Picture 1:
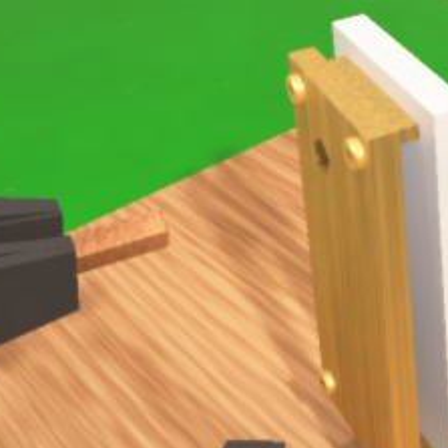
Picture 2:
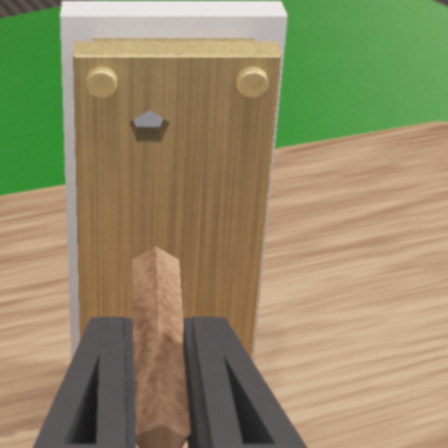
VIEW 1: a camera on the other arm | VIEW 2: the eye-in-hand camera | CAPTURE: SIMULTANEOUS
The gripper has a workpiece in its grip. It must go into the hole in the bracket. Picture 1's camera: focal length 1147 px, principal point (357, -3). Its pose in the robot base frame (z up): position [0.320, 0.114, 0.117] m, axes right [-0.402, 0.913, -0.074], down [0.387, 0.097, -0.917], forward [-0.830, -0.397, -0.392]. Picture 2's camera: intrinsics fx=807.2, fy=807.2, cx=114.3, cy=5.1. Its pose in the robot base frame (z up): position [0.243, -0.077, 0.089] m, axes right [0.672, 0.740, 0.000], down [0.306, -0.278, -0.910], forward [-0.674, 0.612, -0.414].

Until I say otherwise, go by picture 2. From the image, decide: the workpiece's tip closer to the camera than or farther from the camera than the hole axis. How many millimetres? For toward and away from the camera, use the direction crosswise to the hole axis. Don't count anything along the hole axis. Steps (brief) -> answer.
Picture 2: tip at (155, 263), hole at (149, 128)
Picture 1: tip at (164, 225), hole at (322, 156)
Let g be the gap along the axis, d the offset away from picture 2's camera, and s the offset to the right in picture 2
s ≈ -0.6 mm
In picture 2 it looks 22.2 mm out along the axis: 0.55 g + 0.84 d = 22.2
In picture 1 it looks 32.4 mm out along the axis: 0.96 g + 0.13 d - 0.25 s = 32.4
Solving: g = 32.9 mm, d = 4.9 mm
So: 4.9 mm farther

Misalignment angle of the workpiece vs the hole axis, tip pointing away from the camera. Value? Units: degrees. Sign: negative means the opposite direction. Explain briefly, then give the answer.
Tip at (155, 263)
30 mm back along its center line: (160, 424)
If it were straight, that would be at (166, 422)
The difference has a component of 1.7 px farther from the camera
At about 5.25 px/mm, that's 1.7 / 5.25 = 0.3 mm
Its rear end leans asin(0.3 / 30) = 1° that way, so its tip points closer to the camera
So: -1
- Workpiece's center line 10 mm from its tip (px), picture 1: (113, 241)
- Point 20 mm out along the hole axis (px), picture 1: (226, 184)
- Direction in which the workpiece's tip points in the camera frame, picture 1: [0.92, -0.23, 0.32]
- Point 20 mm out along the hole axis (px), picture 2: (153, 190)
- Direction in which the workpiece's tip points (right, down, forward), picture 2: [0.03, -0.43, 0.90]
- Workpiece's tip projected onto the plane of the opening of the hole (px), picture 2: (148, 149)
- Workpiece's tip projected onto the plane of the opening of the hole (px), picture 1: (323, 177)

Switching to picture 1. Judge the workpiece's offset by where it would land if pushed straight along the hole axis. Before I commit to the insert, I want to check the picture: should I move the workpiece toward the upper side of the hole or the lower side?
Move it toward the upper side in the picture.

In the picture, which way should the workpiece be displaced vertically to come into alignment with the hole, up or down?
Up
